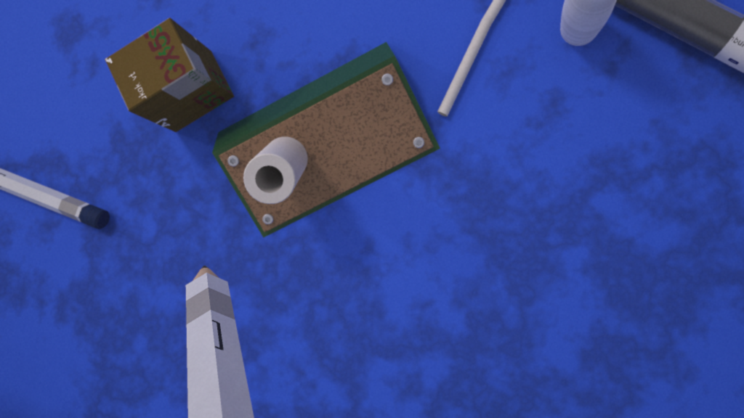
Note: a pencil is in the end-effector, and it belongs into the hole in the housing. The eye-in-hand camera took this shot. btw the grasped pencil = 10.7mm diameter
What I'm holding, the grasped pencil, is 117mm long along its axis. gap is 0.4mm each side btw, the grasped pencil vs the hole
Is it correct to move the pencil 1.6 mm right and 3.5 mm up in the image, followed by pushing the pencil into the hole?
No. Swing the pencil's rear end 18 degrees left, pivoting on its leading end. Then make that move, and guide it straight in.
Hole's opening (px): [269, 179]
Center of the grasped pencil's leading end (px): [204, 267]
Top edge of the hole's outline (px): [268, 165]
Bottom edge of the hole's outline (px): [269, 192]
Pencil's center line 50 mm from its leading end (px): [215, 368]
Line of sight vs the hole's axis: 16 degrees
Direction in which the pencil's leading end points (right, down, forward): [-0.31, -0.27, 0.91]
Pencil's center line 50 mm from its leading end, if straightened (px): [122, 374]
